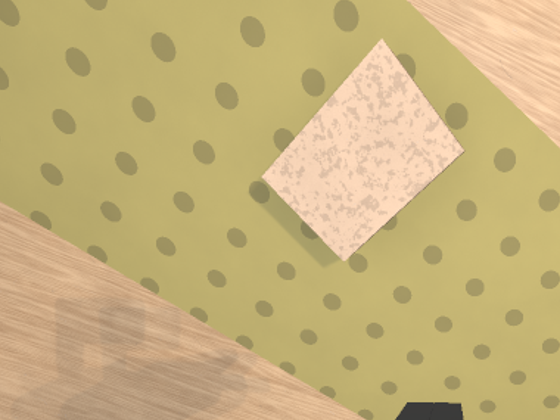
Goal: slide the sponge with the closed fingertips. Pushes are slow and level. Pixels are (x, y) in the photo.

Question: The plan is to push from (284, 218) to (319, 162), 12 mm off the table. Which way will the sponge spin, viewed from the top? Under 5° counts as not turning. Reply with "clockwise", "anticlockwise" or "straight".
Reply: clockwise
